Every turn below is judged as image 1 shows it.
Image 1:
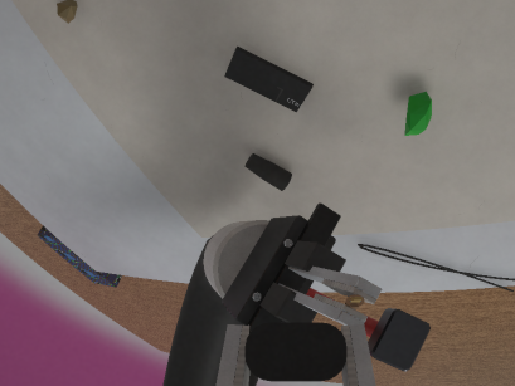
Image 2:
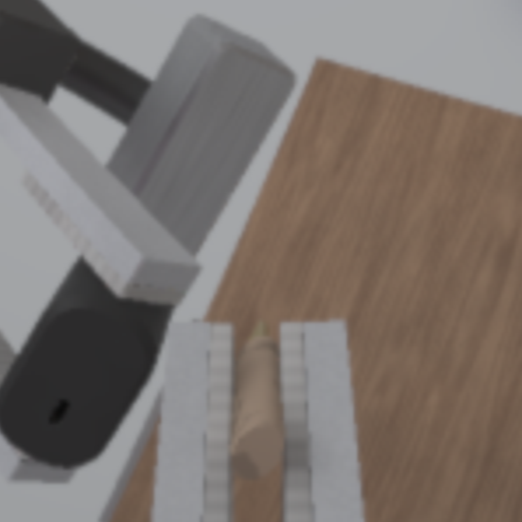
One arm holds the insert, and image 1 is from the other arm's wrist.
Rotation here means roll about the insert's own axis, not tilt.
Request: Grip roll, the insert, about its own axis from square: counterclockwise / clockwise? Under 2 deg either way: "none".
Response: counterclockwise
